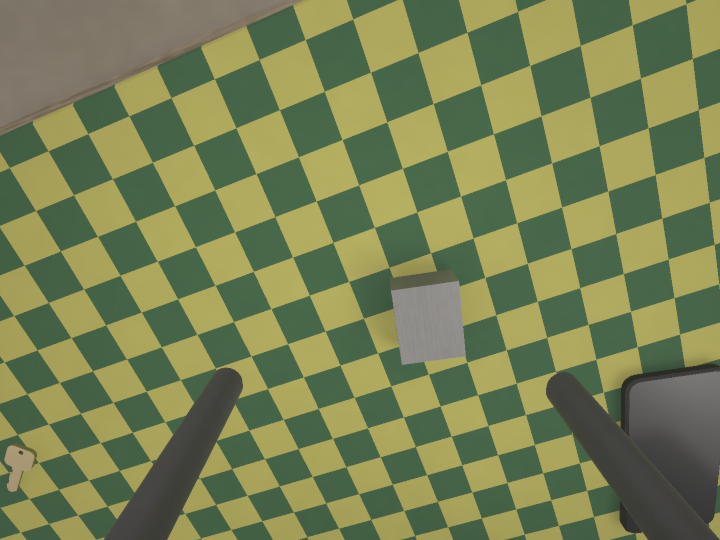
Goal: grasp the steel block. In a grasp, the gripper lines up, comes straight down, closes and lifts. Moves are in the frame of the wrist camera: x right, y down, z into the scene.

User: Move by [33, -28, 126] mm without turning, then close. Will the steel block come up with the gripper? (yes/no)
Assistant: yes

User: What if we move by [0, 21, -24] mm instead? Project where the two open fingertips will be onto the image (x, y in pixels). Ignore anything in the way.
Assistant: [220, 477] and [582, 484]

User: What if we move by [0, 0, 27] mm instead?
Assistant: [262, 362] and [514, 366]
